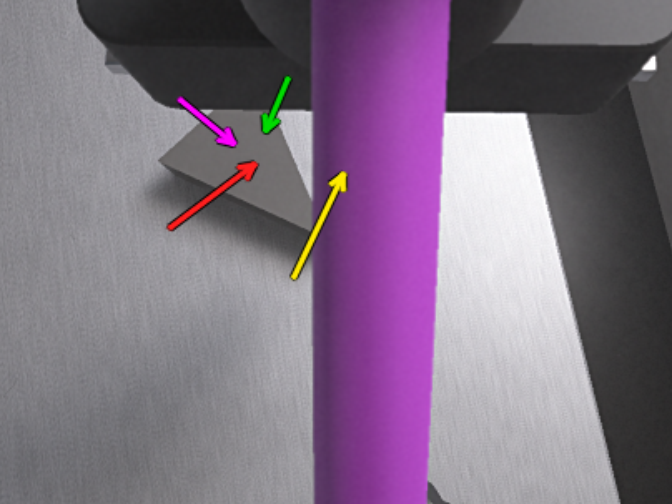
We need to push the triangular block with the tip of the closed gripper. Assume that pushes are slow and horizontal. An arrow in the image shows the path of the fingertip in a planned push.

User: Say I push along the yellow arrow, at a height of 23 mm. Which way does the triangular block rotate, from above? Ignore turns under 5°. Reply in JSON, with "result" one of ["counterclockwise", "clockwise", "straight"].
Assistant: {"result": "counterclockwise"}

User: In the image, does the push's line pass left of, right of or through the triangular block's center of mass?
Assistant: Right of it

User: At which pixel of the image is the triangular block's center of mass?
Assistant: [252, 163]

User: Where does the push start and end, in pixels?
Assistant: From [293, 277] to [343, 174]
